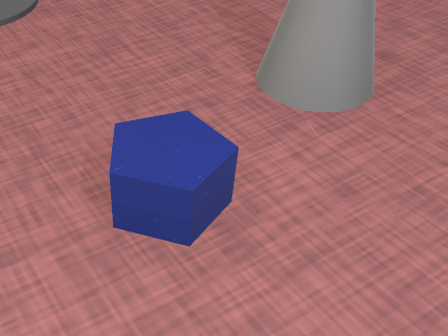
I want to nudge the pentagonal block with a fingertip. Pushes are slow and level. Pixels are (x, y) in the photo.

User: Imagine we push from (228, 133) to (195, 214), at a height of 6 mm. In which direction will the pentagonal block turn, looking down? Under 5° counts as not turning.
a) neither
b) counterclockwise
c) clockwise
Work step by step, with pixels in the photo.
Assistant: In the photo, it goes mostly down.
The center of mass is at (167, 175). Projected to the push's height, it's at (167, 190).
The push's line passes right of the center of mass.
Pushing down, right of the center of mass, turns it clockwise.
Answer: c
